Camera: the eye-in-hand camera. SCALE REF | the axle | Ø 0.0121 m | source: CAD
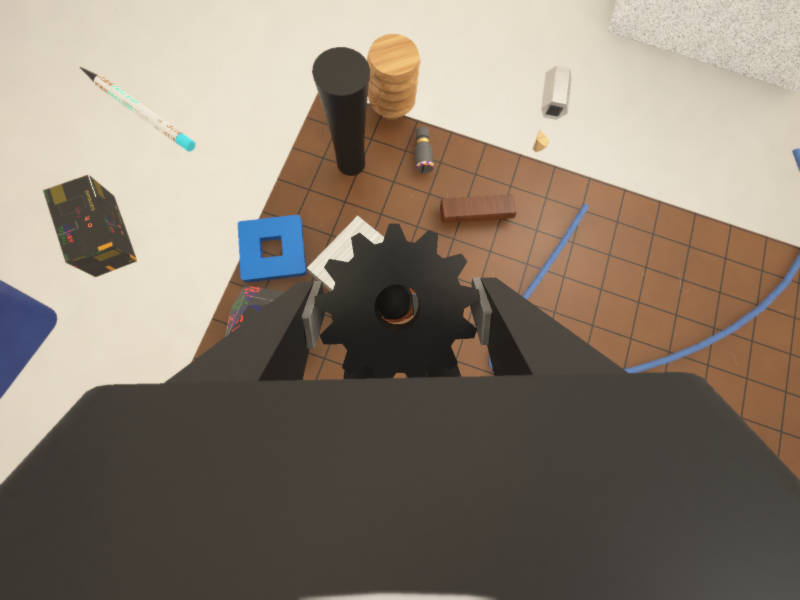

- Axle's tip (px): (392, 300)
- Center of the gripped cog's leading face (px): (397, 303)
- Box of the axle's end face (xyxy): [375, 282, 409, 317]
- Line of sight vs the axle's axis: 4.8°
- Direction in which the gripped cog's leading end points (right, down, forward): [-0.01, -0.09, 1.00]
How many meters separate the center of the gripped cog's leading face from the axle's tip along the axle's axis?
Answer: Can't tell exactly from nearly end-on: roughly 0.000 to 0.006 m. A side view would settle it.
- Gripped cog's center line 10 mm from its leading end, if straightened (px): (397, 306)
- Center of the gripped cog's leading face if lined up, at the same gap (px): (392, 300)
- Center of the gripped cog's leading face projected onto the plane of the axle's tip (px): (397, 303)
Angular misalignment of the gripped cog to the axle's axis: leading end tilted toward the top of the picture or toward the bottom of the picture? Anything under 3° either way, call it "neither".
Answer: neither
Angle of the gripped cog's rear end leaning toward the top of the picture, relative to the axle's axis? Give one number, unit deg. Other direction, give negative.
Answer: +0.5
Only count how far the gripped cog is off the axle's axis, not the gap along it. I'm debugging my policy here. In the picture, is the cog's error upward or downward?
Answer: Downward
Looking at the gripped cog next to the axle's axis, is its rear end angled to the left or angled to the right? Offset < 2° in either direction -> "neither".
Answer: neither
